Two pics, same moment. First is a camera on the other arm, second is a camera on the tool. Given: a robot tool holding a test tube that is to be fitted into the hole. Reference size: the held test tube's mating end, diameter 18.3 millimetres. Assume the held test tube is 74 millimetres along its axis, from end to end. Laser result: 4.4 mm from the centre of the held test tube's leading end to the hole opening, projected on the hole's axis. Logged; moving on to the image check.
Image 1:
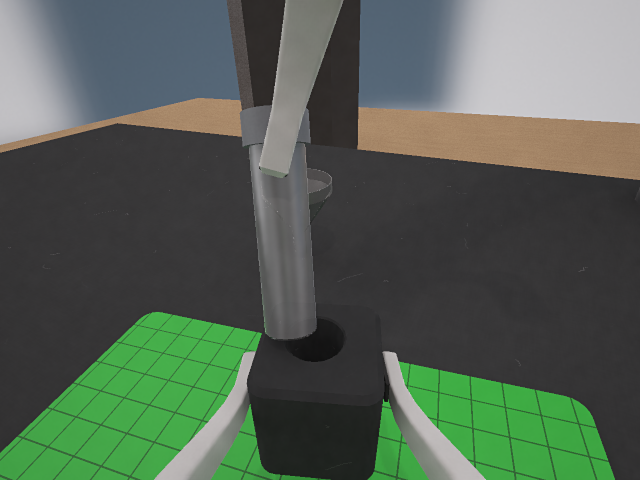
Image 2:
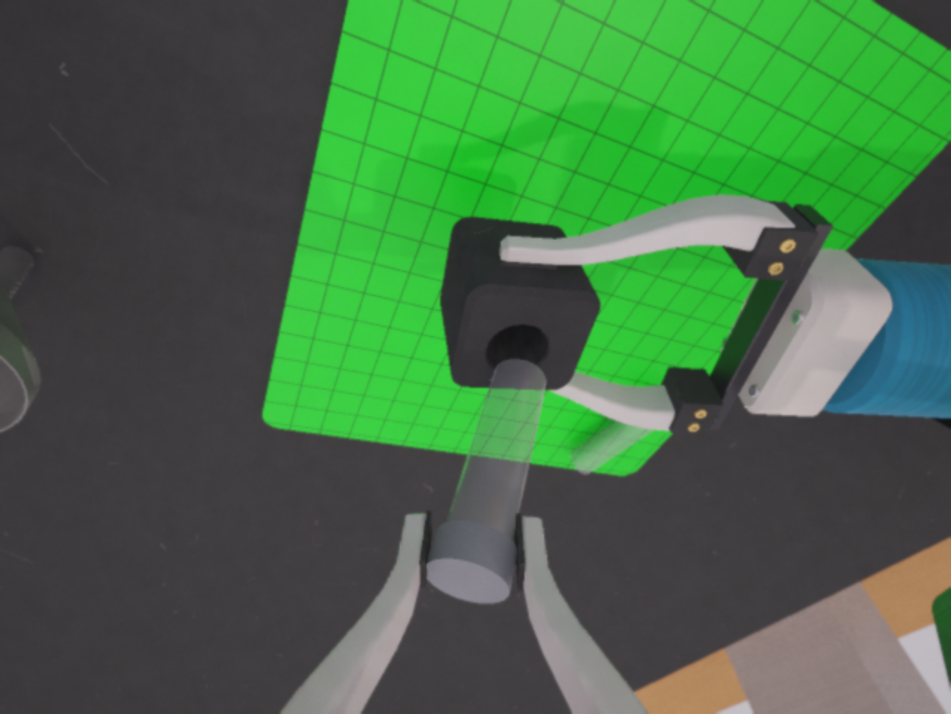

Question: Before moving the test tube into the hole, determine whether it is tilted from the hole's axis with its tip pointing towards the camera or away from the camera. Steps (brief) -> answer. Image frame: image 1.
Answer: If it were straight, the test tube would be seen about 46° from end-on
It's seen about 67° from end-on
Its rear end leans 67 - 46 = 21° away from the camera, so its tip points towards the camera
Final answer: Towards

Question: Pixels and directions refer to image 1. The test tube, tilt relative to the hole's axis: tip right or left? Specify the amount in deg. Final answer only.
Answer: Right, 1°

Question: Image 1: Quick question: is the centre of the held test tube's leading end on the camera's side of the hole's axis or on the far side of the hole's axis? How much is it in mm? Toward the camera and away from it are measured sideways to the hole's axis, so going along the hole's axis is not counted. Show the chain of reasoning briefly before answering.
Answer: Image 1: tip at (291, 330), hole at (315, 337)
Image 2: tip at (520, 377), hole at (517, 350)
Let g be the gap along the axis, d the offset away from image 1's camera, and s the offset to the right in image 1
s ≈ -8.4 mm
In image 1 it looks 2.4 mm out along the axis: 0.7 g + 0.71 d + 0.03 s = 2.4
In image 2 it looks -1.8 mm across the axis (right is positive): -0.96 d + 0.28 s = -1.8
Solving: g = 4.4 mm, d = -0.6 mm
Final answer: Camera's side, 0.6 mm
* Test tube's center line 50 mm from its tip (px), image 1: (280, 188)
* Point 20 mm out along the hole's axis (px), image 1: (313, 294)
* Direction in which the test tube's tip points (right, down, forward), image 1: [0.06, 0.98, 0.17]
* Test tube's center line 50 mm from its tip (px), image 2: (487, 499)
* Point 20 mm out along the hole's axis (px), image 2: (530, 392)
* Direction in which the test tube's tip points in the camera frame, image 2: [0.24, -0.67, 0.71]
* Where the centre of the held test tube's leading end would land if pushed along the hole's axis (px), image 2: (517, 368)
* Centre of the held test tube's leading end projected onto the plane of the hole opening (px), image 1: (291, 339)

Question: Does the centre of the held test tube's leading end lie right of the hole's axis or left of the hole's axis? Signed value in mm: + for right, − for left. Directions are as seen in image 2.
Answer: -1.8
